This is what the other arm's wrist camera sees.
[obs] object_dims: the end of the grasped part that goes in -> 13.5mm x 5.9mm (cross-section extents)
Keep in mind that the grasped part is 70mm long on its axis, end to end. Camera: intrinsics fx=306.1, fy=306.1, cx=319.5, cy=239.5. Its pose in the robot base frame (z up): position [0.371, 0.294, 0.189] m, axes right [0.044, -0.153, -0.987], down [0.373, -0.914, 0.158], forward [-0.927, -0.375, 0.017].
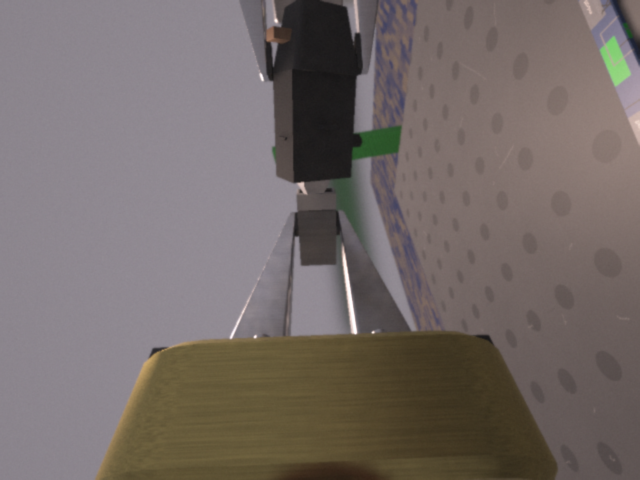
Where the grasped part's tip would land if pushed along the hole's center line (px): x=313, y=195
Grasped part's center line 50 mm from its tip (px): x=315, y=69
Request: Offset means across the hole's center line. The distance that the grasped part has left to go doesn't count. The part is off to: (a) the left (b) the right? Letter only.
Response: a
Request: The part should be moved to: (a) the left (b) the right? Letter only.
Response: b
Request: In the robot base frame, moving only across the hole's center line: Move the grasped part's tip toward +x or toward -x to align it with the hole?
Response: -x
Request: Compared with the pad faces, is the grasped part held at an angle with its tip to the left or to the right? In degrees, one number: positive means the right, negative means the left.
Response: -5
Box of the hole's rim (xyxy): [300, 188, 331, 192]
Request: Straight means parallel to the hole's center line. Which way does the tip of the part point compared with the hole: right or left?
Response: Left
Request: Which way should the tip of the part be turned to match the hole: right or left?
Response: Right
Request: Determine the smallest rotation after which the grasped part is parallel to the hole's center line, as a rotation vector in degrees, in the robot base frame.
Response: [3, 0, 0]
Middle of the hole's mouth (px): x=315, y=190
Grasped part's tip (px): x=313, y=192
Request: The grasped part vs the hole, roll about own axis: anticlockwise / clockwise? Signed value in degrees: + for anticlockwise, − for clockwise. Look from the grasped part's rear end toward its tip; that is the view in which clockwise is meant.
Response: 30
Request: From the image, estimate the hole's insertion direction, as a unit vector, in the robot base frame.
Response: [0.00, -0.99, 0.12]
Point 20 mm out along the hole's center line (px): x=314, y=148
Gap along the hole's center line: 1.1 mm
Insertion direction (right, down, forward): [0.03, 0.93, 0.37]
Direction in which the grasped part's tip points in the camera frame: [-0.02, 0.93, 0.38]
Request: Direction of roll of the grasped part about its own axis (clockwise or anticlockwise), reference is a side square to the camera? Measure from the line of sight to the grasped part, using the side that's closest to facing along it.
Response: Anticlockwise
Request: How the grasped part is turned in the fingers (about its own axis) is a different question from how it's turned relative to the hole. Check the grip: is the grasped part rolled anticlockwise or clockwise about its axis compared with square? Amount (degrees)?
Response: Anticlockwise, 30°
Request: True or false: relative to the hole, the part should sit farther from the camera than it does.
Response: True
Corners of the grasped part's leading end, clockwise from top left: x=303, y=193, x=319, y=191, x=323, y=192, x=307, y=194
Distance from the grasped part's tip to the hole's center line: 9.5 mm
